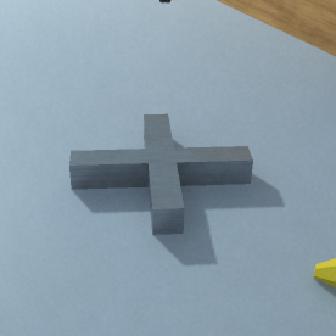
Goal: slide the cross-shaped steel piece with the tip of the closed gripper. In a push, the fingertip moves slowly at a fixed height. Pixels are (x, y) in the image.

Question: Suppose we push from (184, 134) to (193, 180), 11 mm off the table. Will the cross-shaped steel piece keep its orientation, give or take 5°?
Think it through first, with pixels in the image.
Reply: In the image, it goes mostly down.
The center of mass is at (161, 167).
The push's line passes right of the center of mass.
Pushing down, right of the center of mass, turns it clockwise.
Answer: No
